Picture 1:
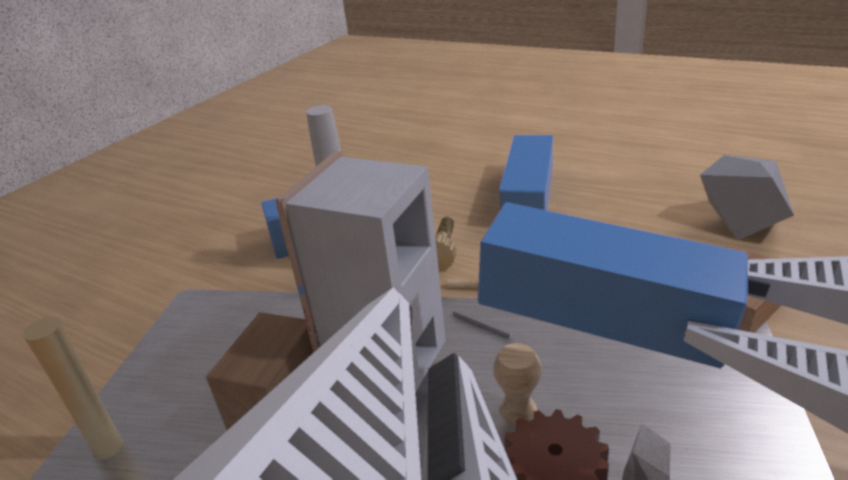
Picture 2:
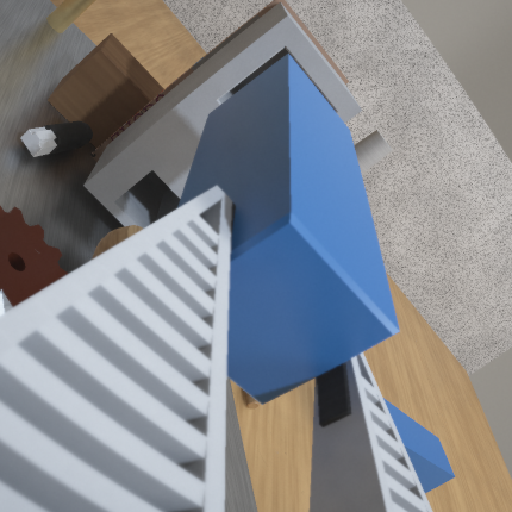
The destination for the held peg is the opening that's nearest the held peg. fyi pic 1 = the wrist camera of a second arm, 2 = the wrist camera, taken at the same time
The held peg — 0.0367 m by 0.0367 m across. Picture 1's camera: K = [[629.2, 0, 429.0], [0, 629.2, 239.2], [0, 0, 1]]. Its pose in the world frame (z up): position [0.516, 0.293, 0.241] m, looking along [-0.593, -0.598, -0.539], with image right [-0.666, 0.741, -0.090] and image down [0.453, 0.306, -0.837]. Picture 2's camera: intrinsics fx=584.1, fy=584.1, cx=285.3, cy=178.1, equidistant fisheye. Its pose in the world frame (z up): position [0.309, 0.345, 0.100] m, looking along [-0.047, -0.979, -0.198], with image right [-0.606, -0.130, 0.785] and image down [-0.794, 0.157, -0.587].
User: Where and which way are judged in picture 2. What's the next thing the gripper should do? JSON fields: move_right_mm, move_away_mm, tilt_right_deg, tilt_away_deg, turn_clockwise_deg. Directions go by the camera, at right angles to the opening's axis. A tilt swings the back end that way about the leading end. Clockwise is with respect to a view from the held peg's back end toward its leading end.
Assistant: {"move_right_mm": 0.4, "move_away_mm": 8.0, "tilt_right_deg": 4, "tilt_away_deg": -3, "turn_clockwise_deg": 0}

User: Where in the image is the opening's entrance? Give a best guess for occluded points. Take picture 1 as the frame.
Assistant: (413, 236)

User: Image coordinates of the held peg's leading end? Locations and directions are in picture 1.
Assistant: (490, 252)

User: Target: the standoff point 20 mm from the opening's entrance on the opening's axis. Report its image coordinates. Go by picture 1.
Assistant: (448, 242)

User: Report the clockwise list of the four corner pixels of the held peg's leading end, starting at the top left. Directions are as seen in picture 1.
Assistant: (503, 204), (499, 260), (477, 300), (480, 241)

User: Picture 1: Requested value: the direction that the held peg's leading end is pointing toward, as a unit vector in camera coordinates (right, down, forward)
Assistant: [-0.92, -0.22, 0.33]

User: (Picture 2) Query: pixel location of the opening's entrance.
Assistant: (277, 105)

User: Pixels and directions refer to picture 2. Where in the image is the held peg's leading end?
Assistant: (279, 120)

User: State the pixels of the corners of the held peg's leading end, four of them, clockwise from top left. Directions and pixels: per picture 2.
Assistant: (213, 113), (287, 56), (345, 128), (272, 179)

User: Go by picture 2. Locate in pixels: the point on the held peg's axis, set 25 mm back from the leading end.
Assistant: (278, 148)

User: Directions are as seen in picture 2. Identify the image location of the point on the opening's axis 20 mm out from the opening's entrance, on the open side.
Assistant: (280, 119)

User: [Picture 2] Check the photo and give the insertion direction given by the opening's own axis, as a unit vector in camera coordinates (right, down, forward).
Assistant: [-0.07, -0.40, 0.91]

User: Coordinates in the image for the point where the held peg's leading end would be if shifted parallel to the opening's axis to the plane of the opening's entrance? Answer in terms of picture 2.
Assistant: (273, 88)

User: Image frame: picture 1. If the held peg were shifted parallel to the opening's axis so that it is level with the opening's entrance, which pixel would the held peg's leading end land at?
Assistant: (406, 238)

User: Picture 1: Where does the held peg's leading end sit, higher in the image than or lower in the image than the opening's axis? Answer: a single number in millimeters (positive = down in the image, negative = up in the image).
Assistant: 1.4

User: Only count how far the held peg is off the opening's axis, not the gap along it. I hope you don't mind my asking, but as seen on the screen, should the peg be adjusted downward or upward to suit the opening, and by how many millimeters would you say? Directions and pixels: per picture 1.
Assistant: Upward, 1.4 mm

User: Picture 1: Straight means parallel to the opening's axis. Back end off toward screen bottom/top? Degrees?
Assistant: Toward screen bottom, 4.0°

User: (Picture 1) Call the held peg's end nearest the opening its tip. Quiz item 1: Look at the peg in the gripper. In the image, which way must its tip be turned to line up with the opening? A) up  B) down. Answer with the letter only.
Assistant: B
